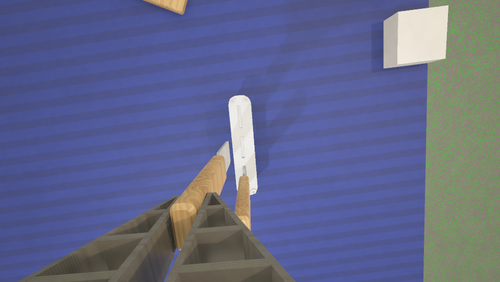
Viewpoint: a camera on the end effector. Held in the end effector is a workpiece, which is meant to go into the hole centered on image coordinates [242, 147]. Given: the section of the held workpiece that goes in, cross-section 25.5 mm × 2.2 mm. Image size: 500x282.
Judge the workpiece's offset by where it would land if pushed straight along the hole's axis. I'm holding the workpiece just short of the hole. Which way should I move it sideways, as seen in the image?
Right.
